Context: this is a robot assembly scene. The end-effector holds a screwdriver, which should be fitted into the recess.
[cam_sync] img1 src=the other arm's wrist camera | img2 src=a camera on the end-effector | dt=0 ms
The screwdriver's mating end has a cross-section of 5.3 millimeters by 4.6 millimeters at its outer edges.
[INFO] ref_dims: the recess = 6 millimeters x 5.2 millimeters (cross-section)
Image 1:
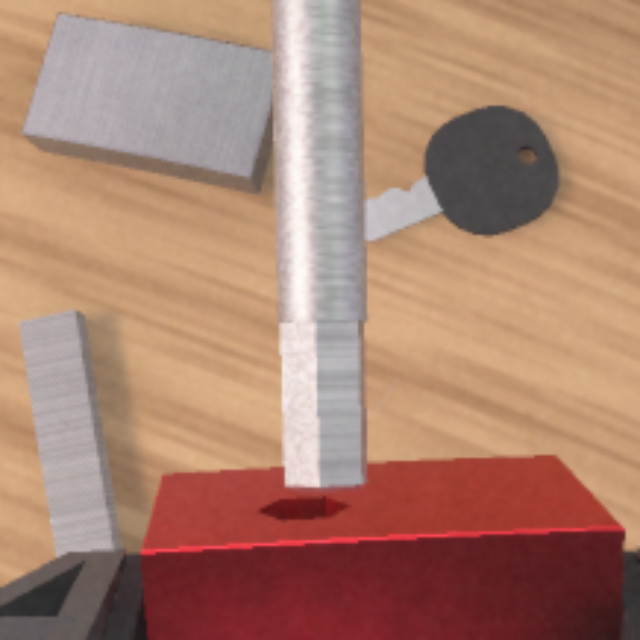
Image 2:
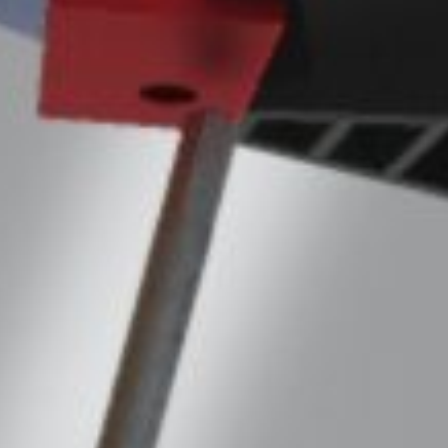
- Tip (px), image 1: [326, 488]
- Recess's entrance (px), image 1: [303, 508]
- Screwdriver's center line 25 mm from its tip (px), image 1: [317, 78]
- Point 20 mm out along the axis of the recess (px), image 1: [289, 191]
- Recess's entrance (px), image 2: [168, 94]
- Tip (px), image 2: [213, 119]
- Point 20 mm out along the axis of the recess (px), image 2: [148, 311]
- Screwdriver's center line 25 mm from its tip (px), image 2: [143, 383]
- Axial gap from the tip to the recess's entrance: 2.3 mm
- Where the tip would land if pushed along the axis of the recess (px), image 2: [216, 93]
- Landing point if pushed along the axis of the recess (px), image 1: [328, 525]

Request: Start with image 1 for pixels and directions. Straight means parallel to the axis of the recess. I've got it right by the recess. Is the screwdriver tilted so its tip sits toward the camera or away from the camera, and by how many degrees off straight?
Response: Tip toward the camera, 10°

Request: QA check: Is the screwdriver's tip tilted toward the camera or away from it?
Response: The tip is tilted 10° toward the camera.

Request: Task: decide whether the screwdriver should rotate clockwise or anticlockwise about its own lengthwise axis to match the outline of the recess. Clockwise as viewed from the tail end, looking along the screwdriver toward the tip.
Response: Clockwise

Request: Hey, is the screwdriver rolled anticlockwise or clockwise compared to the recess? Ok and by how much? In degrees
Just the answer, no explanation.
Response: Anticlockwise, 19°

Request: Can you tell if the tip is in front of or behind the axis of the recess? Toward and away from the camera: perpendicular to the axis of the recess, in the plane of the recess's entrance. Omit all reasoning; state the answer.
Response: In front

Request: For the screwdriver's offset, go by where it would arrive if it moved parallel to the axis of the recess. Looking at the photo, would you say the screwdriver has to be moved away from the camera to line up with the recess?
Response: Yes

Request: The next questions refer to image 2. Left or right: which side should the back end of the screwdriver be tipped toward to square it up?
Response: Right
